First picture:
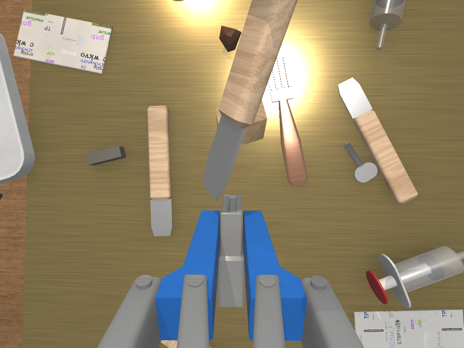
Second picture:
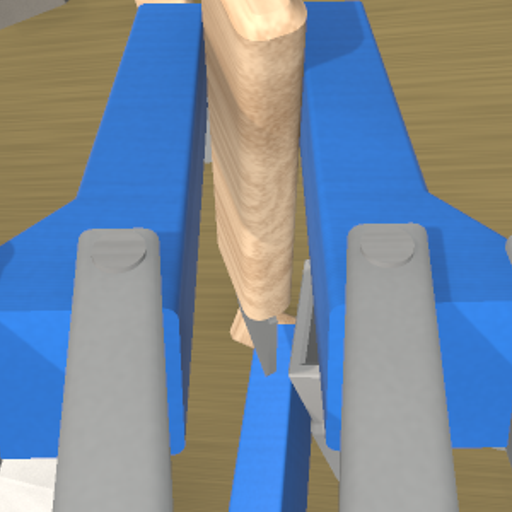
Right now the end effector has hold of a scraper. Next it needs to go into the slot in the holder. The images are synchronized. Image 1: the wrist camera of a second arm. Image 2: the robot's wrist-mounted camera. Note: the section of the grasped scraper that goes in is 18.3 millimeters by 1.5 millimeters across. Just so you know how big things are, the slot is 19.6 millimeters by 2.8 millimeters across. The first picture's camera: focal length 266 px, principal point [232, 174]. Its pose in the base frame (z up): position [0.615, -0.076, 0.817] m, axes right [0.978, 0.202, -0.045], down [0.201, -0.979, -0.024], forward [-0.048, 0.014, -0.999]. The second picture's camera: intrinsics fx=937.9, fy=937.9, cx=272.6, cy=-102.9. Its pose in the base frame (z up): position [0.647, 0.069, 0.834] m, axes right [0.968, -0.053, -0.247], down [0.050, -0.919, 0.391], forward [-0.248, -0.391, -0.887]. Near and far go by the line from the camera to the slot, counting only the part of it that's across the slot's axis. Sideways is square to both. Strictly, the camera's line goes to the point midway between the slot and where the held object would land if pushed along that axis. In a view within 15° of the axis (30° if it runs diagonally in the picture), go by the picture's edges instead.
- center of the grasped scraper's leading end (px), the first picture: [209, 192]
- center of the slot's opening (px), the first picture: [232, 202]
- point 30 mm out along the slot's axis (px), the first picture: [232, 138]
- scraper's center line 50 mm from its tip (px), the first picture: [249, 72]
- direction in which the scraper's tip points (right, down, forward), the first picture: [-0.32, 0.89, 0.33]
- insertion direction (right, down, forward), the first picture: [-0.01, 0.97, 0.23]
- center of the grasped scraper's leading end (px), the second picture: [254, 342]
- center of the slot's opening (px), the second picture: [316, 314]
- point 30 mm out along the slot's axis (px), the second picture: [276, 229]
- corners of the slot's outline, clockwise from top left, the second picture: [316, 271], [328, 270], [317, 360], [304, 360]
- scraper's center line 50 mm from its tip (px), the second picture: [253, 223]
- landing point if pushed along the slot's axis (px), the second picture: [266, 363]
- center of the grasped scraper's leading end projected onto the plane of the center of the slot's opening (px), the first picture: [209, 210]

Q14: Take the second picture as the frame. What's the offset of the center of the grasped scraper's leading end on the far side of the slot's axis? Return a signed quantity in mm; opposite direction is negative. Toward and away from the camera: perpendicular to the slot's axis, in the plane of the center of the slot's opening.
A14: -3.3

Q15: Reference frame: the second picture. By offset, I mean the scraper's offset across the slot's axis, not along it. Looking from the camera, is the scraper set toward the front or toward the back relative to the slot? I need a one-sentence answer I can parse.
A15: It is set toward the front.

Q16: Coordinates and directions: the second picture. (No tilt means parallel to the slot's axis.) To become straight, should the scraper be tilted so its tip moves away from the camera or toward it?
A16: It should be tilted so its tip moves toward the camera.

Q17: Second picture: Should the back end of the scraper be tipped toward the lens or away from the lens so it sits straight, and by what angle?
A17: Away from the lens, 16°

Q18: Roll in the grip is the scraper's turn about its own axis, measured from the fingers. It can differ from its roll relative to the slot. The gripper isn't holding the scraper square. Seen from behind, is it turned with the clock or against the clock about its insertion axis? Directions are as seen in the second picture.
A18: It's turned against the clock.

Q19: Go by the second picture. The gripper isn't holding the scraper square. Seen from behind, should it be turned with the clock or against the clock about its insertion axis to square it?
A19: It should be turned with the clock.

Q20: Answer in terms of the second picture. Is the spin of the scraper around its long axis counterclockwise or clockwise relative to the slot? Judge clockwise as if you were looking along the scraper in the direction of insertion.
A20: counterclockwise

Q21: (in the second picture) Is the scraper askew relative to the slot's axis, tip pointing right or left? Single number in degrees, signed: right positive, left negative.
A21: -11

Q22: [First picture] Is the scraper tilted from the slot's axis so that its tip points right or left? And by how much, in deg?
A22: left, 18 degrees

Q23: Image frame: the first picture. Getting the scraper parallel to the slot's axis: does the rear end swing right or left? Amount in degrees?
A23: left, 18 degrees
